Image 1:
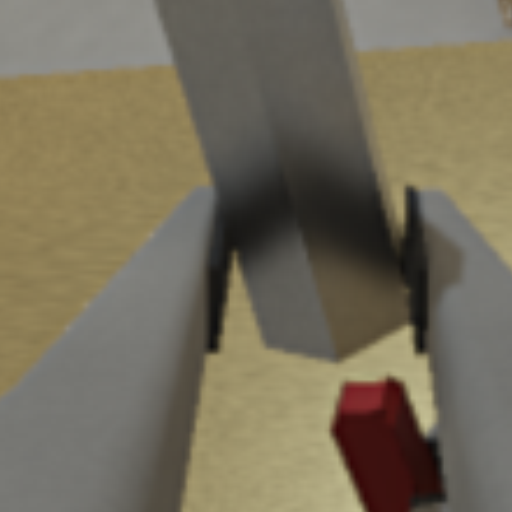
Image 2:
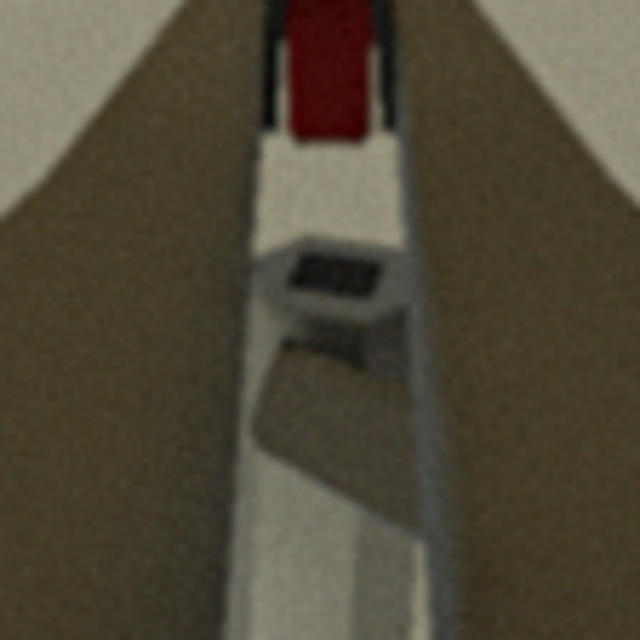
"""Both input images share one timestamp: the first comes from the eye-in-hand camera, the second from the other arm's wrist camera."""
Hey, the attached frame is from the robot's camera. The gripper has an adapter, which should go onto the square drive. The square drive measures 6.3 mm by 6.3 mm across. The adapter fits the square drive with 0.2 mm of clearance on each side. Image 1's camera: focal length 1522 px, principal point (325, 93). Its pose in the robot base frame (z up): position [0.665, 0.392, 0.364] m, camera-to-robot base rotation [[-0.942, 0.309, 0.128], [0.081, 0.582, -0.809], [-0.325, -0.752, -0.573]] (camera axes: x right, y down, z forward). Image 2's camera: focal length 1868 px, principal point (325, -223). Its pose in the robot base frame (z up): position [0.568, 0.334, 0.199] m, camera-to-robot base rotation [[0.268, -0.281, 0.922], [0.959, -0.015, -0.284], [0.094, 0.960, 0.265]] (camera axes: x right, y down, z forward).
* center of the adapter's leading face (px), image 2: (335, 275)

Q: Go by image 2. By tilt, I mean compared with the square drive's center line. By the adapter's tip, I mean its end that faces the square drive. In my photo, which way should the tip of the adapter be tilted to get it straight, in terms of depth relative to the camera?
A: Toward the camera

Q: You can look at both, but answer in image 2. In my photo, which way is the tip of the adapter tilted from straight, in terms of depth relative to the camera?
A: Away from the camera
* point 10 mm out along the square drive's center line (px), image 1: (331, 316)

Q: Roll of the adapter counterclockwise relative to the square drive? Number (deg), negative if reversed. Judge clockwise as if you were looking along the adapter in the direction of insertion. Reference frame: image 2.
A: 12
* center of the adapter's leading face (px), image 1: (339, 310)

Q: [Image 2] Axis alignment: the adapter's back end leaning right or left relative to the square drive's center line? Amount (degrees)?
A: left, 3°
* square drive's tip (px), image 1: (363, 396)
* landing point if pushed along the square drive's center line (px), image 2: (336, 140)

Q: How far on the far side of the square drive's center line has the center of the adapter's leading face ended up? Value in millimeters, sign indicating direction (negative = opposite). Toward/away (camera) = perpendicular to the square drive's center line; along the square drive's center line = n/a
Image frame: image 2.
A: -1.2

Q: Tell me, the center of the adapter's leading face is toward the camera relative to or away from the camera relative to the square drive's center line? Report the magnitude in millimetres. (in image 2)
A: toward, 1.2 mm
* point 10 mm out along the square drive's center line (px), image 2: (328, 254)
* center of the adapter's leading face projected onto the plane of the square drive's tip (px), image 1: (374, 399)
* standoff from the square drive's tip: 11.1 mm
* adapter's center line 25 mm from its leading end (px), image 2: (319, 573)
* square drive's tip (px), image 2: (329, 133)
